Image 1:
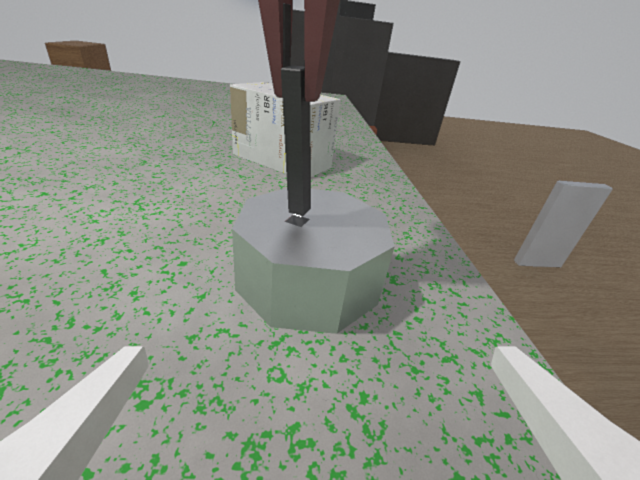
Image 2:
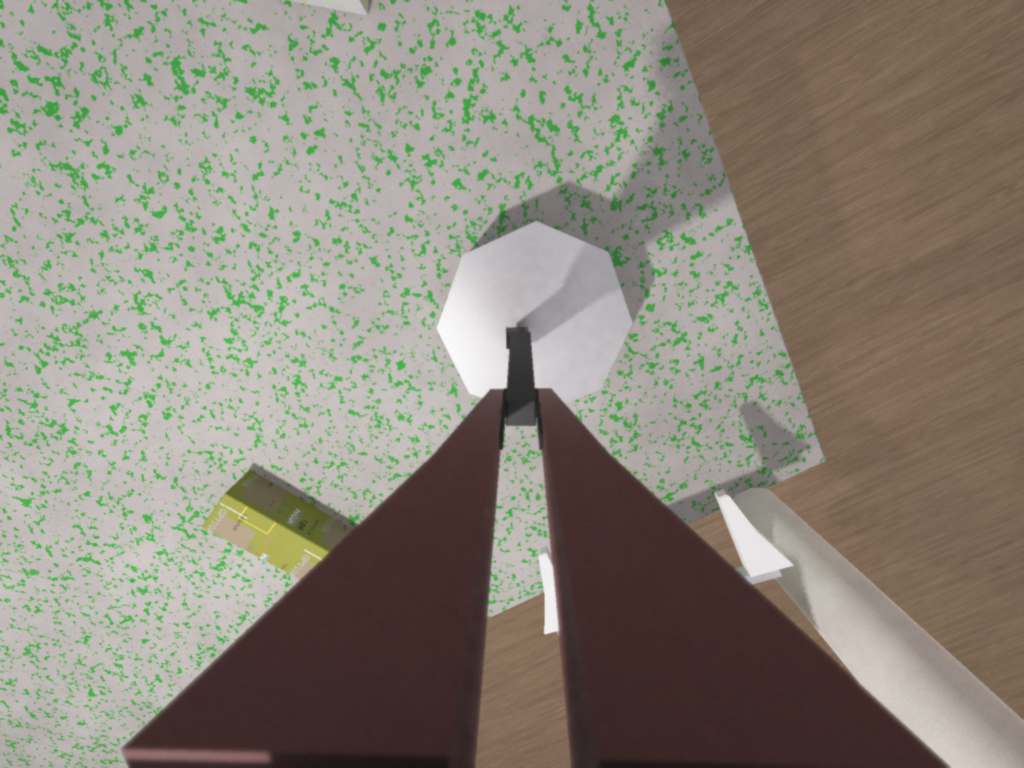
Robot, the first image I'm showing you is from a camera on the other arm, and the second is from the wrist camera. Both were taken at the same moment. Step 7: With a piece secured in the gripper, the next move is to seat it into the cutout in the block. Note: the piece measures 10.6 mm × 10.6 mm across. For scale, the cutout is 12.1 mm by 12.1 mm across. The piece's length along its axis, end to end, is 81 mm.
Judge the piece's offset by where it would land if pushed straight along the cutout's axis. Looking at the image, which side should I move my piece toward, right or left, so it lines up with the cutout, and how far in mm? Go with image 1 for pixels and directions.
Left, 1.2 mm
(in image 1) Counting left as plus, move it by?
1.2 mm
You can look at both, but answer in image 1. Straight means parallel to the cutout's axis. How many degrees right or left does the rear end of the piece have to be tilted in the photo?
5° right.
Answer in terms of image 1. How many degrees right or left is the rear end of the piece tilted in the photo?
5° left.
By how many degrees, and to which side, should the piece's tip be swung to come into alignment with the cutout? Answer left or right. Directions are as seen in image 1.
5 degrees, left
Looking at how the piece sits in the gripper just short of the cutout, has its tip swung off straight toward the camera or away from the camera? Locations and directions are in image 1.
Its tip has swung 3° away from the camera.
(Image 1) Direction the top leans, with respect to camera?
Toward the camera.
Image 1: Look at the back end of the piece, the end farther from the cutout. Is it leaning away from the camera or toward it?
Toward it
